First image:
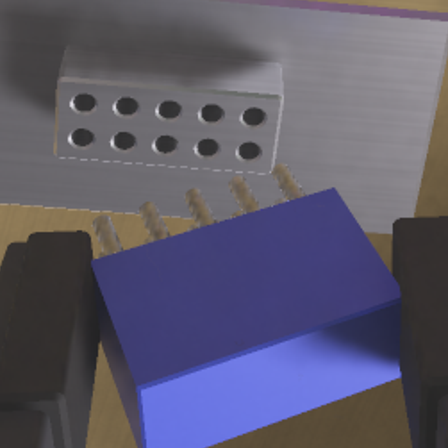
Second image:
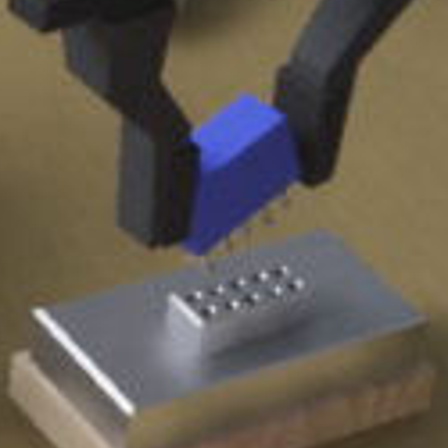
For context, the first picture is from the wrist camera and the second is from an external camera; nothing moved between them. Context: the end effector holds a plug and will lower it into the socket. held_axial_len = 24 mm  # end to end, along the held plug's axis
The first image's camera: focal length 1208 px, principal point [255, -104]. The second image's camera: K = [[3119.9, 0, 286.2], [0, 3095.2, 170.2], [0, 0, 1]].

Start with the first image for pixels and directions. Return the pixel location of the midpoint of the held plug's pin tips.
[193, 213]
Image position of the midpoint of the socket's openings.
[167, 128]
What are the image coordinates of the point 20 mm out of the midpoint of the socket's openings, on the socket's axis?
[157, 242]
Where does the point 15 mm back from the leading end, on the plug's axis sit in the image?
[243, 313]
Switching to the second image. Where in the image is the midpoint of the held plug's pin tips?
[239, 232]
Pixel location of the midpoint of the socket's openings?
[243, 291]
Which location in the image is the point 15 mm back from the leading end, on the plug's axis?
[223, 177]
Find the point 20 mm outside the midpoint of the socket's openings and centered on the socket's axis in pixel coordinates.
[256, 207]
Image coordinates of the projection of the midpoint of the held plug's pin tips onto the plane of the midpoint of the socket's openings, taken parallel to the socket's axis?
[229, 297]
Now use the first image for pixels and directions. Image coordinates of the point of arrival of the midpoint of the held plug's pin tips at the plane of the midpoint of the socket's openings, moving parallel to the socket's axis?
[197, 127]
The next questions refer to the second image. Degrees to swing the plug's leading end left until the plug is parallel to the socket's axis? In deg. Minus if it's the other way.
+17
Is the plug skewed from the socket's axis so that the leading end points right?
Yes
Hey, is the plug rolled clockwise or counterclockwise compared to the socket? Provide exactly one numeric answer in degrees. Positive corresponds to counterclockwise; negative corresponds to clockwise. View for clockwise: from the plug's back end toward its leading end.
+8
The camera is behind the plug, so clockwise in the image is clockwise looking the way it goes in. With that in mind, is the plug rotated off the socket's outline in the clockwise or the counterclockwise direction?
It's rotated off in the counterclockwise direction.
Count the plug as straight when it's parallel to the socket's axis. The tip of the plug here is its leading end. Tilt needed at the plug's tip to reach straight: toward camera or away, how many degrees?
Toward, 13°
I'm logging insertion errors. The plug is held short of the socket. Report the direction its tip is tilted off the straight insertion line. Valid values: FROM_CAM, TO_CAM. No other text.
FROM_CAM
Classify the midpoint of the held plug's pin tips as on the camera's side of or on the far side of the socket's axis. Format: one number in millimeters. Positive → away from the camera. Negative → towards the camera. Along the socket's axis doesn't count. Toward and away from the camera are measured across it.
-2.6
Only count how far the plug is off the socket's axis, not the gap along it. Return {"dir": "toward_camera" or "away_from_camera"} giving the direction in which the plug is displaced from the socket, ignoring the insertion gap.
{"dir": "toward_camera"}
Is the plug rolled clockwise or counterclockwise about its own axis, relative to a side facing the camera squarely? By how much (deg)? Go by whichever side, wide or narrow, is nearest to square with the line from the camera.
31° counterclockwise
